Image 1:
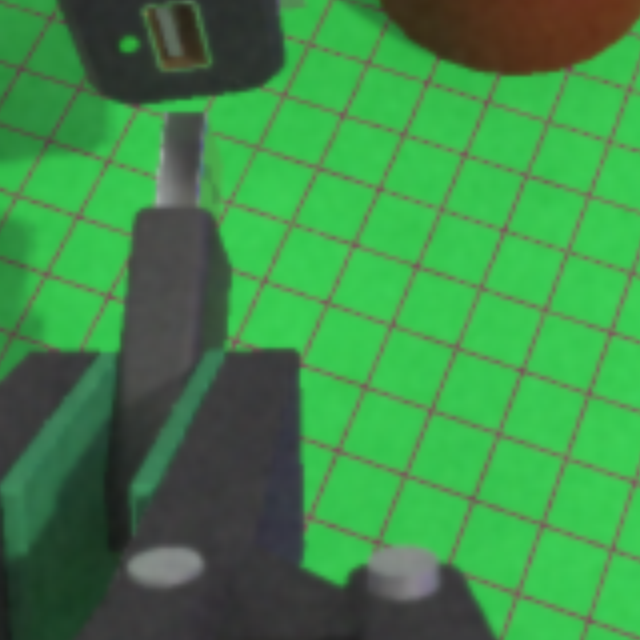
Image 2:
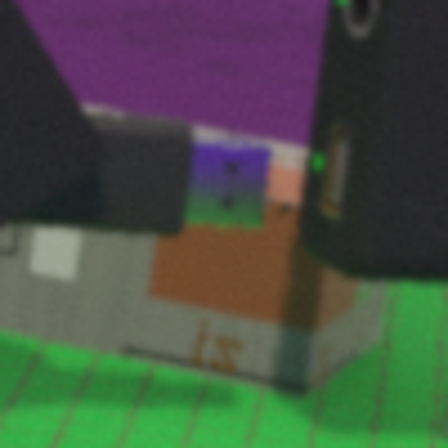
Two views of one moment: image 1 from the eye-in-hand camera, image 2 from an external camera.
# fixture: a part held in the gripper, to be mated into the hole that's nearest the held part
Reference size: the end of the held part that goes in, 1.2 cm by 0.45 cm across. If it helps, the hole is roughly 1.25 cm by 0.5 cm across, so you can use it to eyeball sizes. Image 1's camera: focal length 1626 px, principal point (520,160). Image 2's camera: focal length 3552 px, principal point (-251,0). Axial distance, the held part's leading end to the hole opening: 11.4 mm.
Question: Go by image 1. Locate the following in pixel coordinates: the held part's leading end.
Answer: (194,137)
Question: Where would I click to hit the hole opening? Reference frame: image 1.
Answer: (177,37)
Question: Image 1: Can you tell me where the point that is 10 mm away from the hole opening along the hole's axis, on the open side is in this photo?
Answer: (184,115)
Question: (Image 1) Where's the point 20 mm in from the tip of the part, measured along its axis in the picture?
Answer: (178,310)
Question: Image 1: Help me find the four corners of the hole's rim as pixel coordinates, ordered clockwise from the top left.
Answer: (144,7), (192,2), (208,64), (164,70)
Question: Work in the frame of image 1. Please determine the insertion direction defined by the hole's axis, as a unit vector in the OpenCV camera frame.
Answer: [-0.17, -0.87, 0.47]
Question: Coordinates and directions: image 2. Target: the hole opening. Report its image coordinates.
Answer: (335,170)
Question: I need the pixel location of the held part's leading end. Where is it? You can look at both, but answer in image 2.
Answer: (263,184)
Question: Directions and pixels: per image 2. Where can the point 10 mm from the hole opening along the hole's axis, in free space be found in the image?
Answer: (273,167)
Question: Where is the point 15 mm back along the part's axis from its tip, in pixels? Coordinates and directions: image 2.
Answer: (162,176)
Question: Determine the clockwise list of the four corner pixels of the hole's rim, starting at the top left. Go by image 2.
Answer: (334,124), (350,132), (337,217), (322,208)
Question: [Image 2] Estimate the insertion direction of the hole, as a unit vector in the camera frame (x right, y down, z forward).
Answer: [0.95, 0.06, 0.31]
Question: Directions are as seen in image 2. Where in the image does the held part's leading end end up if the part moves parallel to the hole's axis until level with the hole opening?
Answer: (335,188)
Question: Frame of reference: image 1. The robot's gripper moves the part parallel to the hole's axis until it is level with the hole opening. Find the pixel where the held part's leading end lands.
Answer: (187,48)
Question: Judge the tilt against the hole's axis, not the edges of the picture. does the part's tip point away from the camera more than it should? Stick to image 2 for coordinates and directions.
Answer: no
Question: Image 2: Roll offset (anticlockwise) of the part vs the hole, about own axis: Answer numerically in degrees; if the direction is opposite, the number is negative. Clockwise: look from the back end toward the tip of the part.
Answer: 1.0
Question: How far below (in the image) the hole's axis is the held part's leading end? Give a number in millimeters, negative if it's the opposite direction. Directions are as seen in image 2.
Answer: 2.6
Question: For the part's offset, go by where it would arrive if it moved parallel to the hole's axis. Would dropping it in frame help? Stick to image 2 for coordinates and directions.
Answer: No
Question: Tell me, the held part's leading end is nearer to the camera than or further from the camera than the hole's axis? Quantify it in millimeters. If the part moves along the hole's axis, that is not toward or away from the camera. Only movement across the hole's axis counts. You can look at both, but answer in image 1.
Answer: 2.4 mm further
